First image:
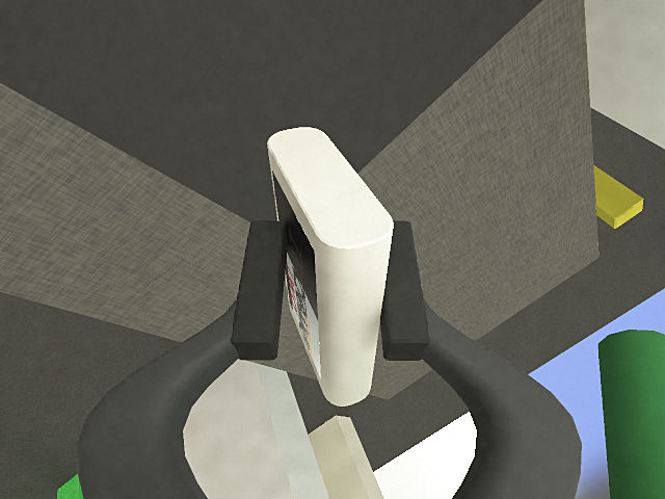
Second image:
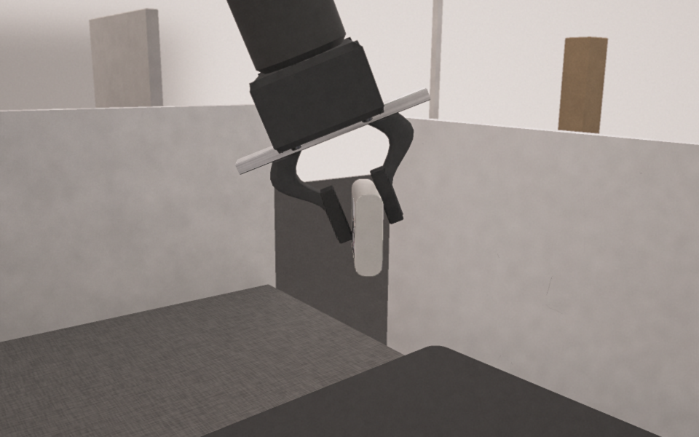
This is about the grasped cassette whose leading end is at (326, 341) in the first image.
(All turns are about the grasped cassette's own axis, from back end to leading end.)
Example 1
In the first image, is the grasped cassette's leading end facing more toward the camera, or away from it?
Away
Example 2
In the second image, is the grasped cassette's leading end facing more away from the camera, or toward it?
Toward
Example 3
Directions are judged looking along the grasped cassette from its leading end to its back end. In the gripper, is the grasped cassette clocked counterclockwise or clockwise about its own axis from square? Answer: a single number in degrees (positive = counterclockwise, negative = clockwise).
-22
